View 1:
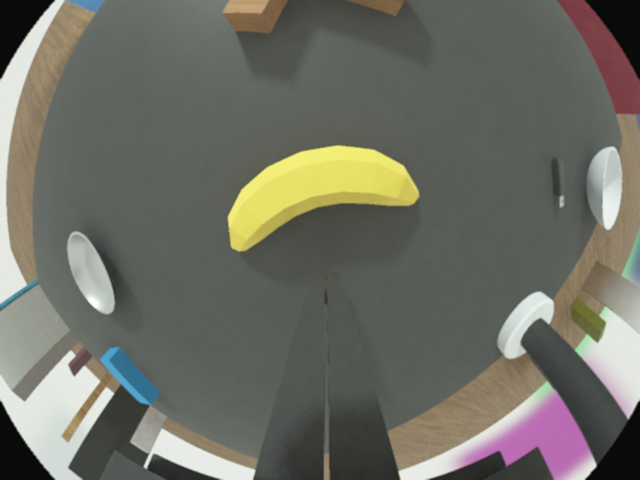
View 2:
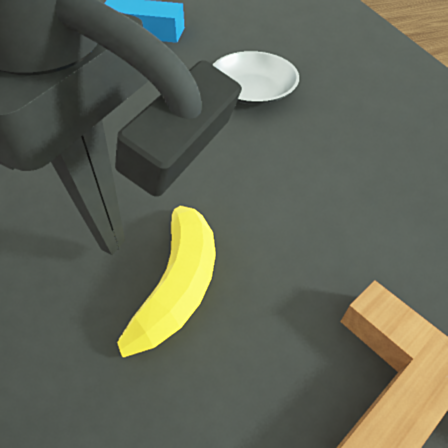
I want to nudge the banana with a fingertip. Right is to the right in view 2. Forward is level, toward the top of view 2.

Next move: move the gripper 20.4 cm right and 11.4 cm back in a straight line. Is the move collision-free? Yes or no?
No
